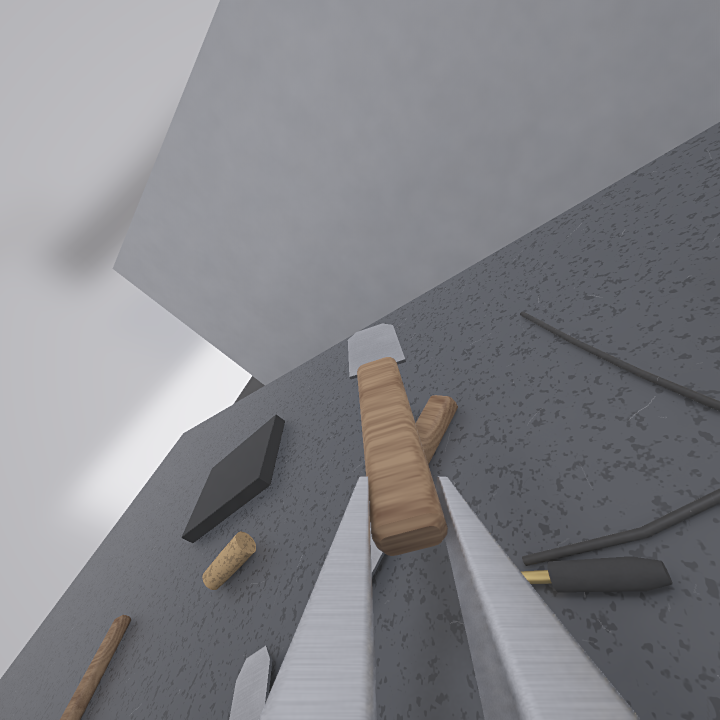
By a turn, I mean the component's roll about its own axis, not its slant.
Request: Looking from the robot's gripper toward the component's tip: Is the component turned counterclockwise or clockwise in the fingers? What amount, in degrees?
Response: counterclockwise, 19°
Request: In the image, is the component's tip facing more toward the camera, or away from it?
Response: away
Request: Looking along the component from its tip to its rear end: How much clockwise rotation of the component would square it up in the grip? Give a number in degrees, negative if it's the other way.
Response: -19
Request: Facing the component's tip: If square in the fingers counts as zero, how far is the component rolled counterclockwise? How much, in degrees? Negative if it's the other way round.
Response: -19
